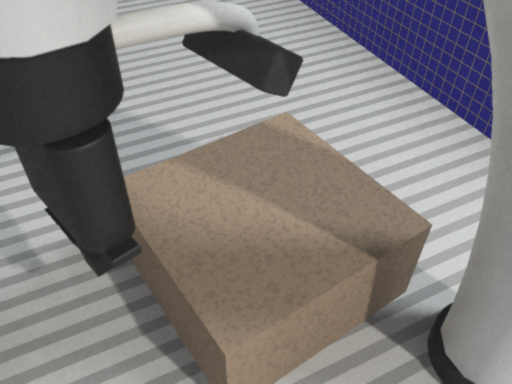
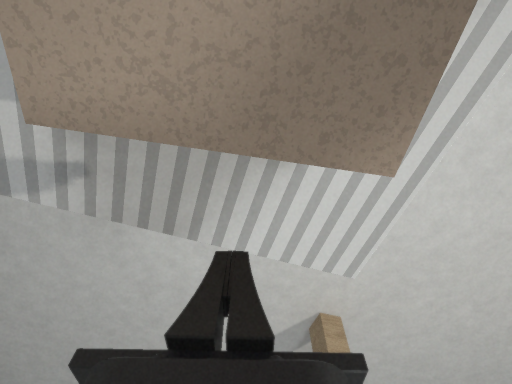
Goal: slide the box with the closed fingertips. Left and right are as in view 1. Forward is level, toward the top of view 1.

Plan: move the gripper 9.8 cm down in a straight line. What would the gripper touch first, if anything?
Nothing
